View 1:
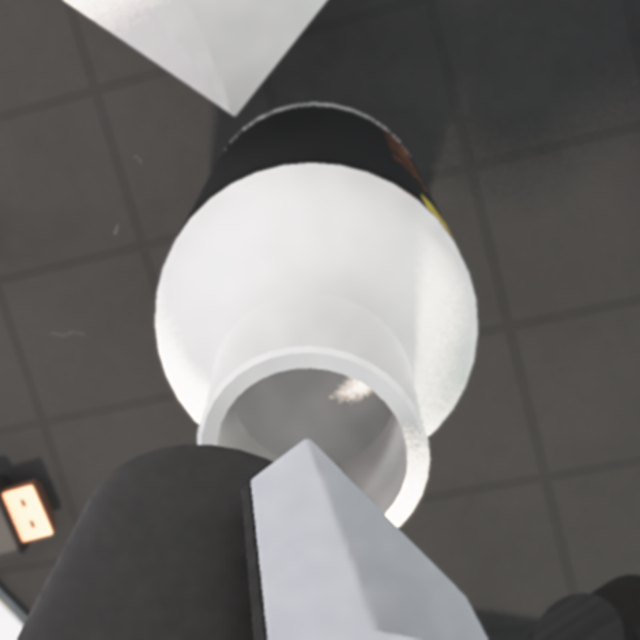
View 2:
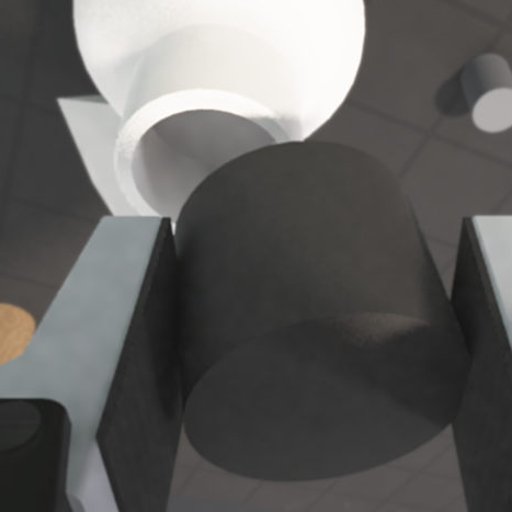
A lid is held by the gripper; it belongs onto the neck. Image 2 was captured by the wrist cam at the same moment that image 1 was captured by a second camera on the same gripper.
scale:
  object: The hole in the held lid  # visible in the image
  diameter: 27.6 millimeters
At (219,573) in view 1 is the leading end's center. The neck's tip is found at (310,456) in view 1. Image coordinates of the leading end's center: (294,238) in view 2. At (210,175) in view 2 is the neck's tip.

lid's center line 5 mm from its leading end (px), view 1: (209,610)
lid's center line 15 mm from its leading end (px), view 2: (314,328)
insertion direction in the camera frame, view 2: [-0.05, -0.75, 0.66]
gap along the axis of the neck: 12 mm
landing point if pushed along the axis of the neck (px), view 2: (292,178)
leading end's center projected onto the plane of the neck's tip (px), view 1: (230,503)
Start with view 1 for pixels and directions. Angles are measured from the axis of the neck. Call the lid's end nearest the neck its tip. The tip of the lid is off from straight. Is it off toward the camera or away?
toward
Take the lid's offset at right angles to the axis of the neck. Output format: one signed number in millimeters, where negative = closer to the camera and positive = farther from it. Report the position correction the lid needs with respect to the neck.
-7
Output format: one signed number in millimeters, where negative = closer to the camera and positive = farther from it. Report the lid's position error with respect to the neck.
7
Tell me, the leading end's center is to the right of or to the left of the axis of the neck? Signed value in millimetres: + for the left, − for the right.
9
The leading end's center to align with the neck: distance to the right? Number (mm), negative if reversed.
9
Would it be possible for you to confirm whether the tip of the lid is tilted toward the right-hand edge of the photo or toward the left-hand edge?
It is tilted toward the right-hand edge.
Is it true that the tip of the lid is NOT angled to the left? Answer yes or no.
yes
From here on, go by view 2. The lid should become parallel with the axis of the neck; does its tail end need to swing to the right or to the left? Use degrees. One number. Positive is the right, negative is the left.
-7
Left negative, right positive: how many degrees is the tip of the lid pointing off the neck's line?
-7°
